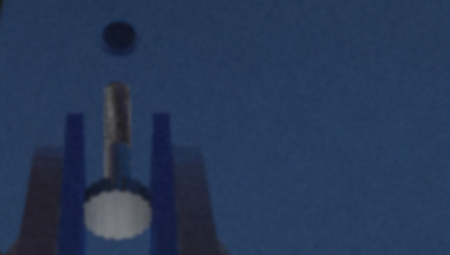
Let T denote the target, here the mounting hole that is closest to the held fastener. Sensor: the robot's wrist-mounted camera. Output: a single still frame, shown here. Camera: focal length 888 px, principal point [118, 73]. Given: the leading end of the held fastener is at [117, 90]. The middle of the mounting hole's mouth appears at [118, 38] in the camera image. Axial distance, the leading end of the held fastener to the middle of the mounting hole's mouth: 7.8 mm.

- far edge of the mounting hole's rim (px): [117, 52]
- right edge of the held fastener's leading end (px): [130, 91]
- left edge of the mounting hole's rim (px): [102, 36]
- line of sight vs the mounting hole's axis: 33 deg
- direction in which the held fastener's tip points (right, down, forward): [0.00, -0.63, 0.77]
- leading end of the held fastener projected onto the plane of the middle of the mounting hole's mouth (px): [121, 53]
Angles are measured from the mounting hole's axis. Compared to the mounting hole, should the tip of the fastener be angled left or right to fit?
Right.
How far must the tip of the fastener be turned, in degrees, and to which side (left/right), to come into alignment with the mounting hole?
4 degrees, right
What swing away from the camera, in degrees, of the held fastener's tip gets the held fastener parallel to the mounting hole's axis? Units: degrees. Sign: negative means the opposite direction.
4
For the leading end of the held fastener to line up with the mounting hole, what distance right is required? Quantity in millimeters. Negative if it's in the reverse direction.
-0.5
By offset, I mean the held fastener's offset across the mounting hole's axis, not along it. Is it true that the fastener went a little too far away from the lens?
Yes
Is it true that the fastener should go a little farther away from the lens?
No
